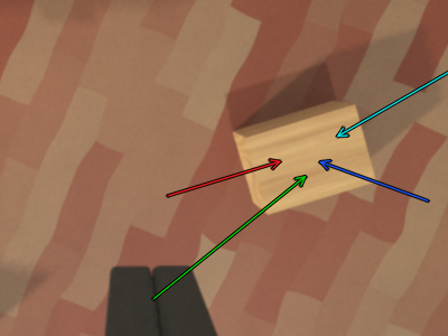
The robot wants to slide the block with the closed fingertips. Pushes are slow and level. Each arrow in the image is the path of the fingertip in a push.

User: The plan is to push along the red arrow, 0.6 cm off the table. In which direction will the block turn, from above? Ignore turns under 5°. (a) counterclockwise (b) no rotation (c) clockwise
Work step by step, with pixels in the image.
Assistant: The push goes from (167, 195) to (279, 161).
In the image, it goes mostly right.
The center of mass is at (301, 155).
The push's line passes through the center of mass.
Pushing right, through the center of mass, slides it with almost no turn.
Answer: b
